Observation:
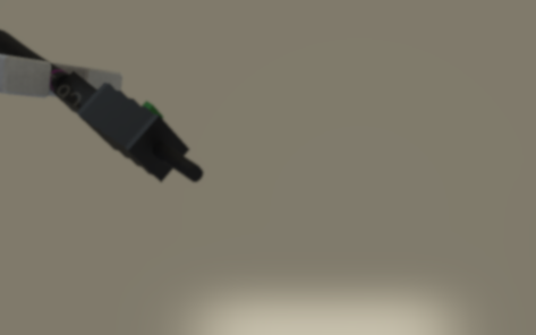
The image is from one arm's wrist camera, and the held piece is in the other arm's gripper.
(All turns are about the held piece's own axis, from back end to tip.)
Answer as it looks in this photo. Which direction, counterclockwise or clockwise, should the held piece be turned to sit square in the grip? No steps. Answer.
Counterclockwise
